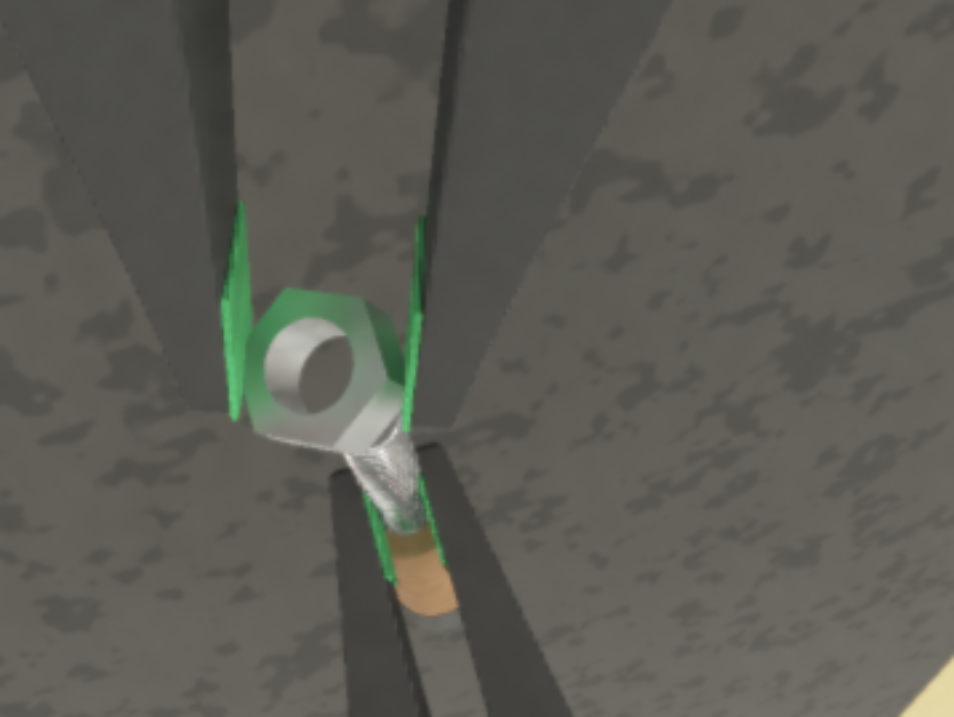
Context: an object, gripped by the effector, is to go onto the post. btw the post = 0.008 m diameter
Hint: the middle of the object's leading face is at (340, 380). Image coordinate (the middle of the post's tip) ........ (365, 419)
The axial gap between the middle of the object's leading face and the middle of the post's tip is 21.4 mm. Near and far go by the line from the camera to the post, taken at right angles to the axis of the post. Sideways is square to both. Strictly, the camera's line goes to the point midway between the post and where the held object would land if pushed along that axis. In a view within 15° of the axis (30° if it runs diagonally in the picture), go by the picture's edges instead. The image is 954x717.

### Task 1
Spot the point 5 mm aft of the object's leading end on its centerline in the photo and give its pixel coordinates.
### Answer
(317, 370)

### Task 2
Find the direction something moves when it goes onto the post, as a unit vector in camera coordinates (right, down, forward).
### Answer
[0.14, 0.35, 0.92]

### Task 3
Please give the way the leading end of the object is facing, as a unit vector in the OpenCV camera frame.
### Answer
[0.34, 0.10, 0.93]

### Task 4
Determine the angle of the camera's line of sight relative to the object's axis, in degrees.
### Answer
26°

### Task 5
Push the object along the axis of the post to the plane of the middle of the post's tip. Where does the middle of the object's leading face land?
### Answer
(379, 466)

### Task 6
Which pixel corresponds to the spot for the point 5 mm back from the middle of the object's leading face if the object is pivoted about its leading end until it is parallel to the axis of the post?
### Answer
(329, 355)

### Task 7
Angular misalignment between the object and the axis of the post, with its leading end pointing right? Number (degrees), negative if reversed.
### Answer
17

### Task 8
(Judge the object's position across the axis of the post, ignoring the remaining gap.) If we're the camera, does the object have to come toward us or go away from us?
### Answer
away from us

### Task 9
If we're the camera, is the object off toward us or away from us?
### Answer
toward us

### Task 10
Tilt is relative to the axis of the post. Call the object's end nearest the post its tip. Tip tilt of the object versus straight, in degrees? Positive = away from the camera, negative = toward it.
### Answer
+8°
